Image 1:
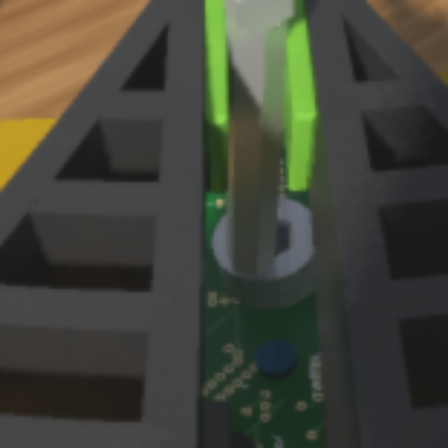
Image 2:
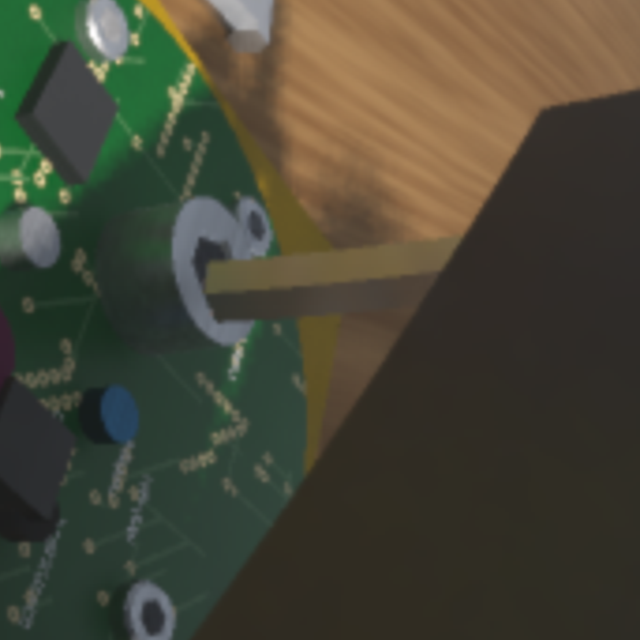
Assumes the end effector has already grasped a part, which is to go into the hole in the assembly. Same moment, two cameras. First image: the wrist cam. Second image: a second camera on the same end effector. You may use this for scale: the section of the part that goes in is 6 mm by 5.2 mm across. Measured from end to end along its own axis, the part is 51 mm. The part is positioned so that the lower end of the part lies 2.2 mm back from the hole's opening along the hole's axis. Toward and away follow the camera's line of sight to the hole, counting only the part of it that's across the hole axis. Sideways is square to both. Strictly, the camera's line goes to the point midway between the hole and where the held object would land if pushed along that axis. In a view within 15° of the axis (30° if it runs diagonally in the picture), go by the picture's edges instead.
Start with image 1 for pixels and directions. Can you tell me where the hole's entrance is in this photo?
(265,237)
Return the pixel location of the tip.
(250,258)
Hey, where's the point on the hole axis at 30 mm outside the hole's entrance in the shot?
(236,93)
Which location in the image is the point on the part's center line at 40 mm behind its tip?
(255,47)
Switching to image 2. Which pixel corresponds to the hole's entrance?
(217,270)
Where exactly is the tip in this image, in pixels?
(216,292)
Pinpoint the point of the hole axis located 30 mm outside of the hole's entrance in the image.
(540,196)
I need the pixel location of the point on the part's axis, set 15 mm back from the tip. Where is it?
(387,276)
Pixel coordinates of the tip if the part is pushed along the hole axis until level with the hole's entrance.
(195,295)
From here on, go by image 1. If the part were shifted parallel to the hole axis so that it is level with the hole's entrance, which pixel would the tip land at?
(252,267)
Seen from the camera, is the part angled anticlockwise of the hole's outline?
Yes
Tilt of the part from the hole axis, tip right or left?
left
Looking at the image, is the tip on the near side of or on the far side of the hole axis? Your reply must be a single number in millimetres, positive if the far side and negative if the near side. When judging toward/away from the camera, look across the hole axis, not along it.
-4.2
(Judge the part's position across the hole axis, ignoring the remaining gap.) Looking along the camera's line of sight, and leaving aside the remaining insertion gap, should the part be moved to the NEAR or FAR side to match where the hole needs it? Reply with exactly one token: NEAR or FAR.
FAR
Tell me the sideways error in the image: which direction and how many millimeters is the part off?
Left, 2.4 mm
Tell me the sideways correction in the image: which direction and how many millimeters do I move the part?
Right, 2.4 mm
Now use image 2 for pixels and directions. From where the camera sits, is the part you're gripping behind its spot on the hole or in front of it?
In front
